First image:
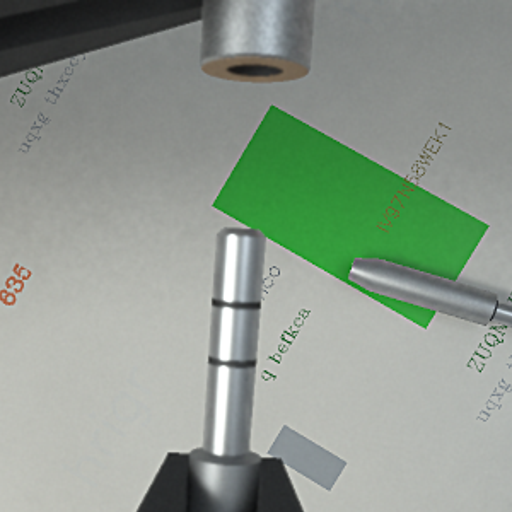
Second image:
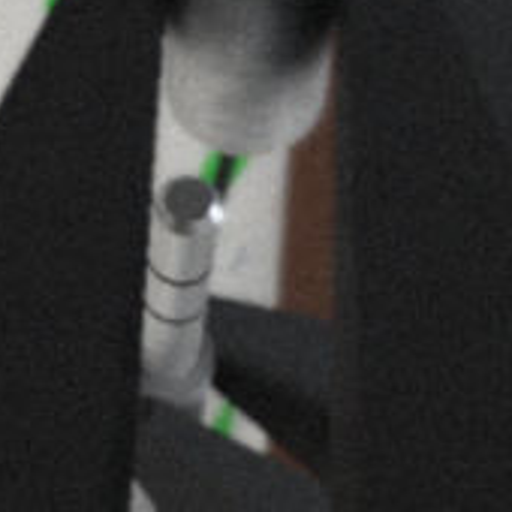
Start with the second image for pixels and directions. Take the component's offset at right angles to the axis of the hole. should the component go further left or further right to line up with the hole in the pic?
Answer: further right

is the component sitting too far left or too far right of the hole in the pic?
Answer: too far left

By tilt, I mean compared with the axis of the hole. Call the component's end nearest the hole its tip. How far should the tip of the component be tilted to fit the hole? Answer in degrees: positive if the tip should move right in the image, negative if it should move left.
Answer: -3°
